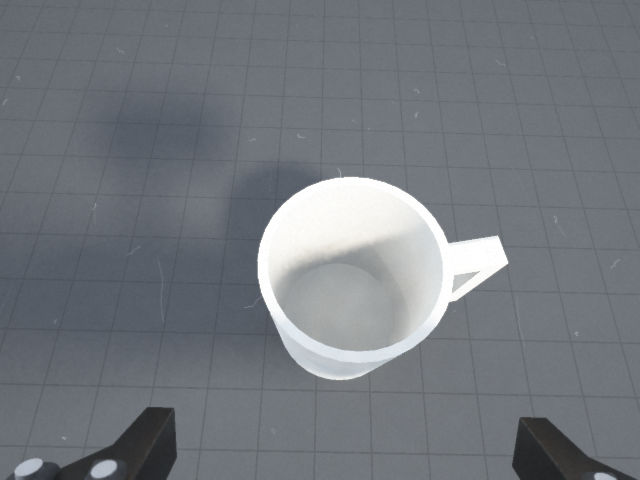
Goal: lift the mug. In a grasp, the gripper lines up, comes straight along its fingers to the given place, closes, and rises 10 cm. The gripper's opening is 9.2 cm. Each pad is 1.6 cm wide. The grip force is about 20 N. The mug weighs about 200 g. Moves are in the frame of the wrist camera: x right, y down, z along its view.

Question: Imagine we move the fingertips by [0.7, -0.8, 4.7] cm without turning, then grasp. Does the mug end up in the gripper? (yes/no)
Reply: no

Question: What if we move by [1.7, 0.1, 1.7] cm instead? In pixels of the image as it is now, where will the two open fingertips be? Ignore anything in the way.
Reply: [250, 411] and [543, 419]

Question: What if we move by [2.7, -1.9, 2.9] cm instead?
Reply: [286, 337] and [553, 345]

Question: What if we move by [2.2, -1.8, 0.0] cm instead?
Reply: [257, 367] and [596, 376]

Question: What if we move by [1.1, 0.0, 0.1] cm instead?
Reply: [218, 431] and [554, 440]

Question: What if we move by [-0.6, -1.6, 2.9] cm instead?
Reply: [190, 346] and [455, 353]

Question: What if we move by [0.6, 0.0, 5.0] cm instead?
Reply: [238, 371] and [468, 377]
